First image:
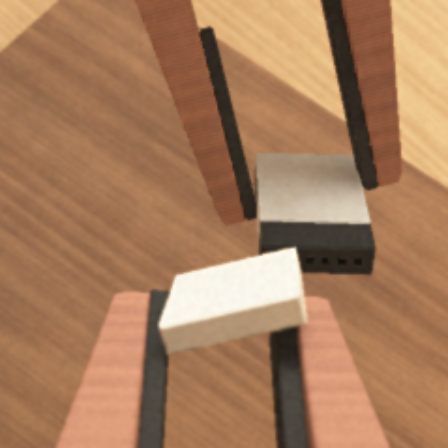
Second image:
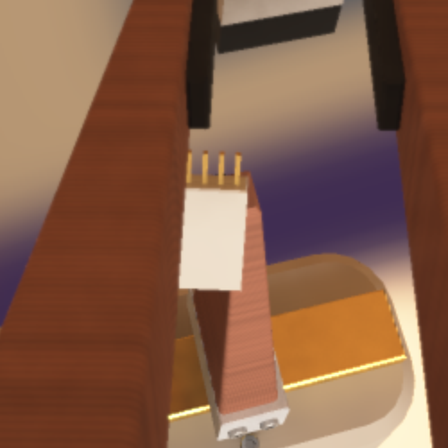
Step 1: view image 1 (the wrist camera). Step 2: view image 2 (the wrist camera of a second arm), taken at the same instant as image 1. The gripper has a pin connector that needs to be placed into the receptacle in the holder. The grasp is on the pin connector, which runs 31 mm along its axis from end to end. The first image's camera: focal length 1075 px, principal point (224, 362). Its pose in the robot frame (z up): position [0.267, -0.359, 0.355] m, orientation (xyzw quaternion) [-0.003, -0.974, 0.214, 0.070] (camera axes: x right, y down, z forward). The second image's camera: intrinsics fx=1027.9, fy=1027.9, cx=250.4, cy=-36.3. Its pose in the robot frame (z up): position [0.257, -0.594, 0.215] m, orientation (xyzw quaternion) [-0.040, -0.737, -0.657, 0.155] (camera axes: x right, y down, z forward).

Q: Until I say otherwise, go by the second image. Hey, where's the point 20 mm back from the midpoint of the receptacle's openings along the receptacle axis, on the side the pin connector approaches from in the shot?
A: (260, 93)

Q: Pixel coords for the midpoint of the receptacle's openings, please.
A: (272, 30)

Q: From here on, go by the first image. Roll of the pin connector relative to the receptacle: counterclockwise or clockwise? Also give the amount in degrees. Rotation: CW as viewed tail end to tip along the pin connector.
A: 17° counterclockwise

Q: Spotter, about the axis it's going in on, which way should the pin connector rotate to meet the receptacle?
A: Clockwise

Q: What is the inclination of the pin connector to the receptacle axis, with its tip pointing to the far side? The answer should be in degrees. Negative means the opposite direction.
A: 20

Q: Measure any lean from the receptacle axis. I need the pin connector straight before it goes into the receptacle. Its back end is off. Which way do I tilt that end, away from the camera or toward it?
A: Away from the camera.

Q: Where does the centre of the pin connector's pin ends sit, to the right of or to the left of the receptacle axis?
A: left

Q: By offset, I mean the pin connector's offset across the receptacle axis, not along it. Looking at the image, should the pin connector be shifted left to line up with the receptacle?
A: No

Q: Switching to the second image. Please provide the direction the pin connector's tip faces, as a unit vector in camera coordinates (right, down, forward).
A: [0.05, -0.82, -0.57]

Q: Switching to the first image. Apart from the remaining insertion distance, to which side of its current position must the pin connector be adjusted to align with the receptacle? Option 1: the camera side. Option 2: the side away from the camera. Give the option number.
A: 2

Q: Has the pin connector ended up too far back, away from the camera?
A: No

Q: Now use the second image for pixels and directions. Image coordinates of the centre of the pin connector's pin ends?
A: (197, 151)

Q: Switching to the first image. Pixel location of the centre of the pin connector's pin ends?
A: (239, 262)

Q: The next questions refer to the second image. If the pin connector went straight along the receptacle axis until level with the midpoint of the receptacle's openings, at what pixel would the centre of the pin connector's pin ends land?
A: (201, 102)

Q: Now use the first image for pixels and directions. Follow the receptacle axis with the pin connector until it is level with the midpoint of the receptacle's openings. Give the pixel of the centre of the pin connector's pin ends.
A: (237, 205)

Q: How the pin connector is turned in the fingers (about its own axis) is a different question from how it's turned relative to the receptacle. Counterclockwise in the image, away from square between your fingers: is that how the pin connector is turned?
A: Yes

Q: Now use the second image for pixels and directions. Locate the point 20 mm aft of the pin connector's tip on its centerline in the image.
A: (194, 238)

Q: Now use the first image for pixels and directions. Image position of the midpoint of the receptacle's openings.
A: (317, 261)

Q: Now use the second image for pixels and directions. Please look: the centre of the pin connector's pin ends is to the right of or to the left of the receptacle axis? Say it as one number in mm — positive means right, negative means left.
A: -9

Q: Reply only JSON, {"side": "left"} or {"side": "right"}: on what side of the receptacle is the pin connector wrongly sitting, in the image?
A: {"side": "left"}
